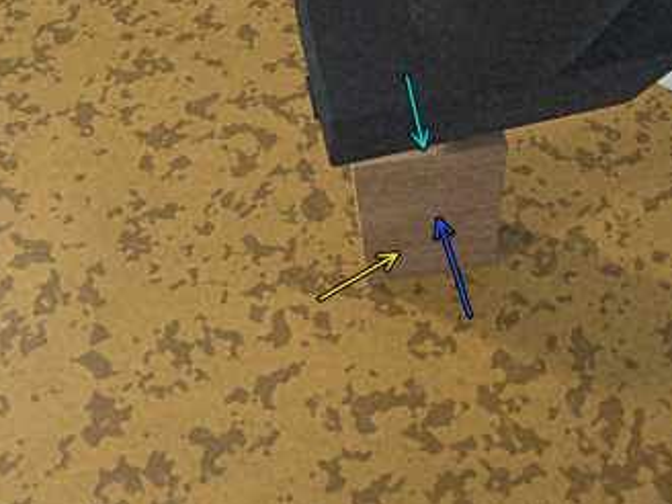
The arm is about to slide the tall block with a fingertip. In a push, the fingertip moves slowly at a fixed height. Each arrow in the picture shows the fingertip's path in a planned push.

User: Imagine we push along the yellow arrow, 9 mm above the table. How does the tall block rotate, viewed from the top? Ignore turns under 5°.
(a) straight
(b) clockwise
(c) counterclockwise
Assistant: a
